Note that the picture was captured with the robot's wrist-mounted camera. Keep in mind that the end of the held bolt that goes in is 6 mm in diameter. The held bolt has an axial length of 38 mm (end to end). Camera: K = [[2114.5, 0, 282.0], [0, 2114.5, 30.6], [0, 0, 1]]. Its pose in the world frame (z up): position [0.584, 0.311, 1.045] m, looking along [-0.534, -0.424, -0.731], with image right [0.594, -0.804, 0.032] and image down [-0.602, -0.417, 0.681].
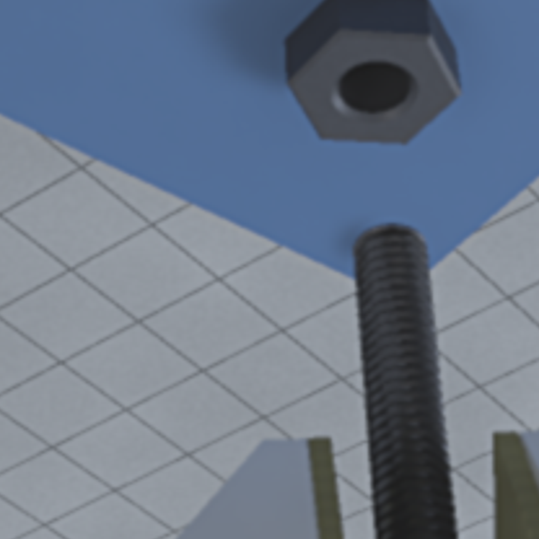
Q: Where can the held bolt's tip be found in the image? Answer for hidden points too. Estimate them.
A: (389, 246)

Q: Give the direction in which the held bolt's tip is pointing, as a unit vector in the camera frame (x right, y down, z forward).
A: [-0.03, -0.68, 0.73]

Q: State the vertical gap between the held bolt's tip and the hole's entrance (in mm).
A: 18.4

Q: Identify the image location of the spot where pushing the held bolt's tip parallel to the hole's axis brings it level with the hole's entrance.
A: (374, 82)

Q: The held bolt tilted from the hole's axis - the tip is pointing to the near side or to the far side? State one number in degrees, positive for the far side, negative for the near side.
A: 0

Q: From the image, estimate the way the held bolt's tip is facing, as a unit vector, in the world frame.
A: [0.00, 0.00, -1.00]

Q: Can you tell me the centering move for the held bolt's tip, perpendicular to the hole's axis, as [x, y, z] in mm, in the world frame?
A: [-0.9, -0.7, 0.0]

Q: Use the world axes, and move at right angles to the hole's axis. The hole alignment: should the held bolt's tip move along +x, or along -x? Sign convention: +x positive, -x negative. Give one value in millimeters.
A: -0.9

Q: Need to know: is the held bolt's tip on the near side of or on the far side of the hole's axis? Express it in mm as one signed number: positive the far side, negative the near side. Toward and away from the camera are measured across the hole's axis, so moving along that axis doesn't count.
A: -1.1

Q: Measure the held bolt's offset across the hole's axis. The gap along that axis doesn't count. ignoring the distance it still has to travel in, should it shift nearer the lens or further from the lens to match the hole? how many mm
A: further from the lens, 1.1 mm

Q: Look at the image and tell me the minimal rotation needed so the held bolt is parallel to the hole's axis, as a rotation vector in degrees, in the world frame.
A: [0, 0, 0]
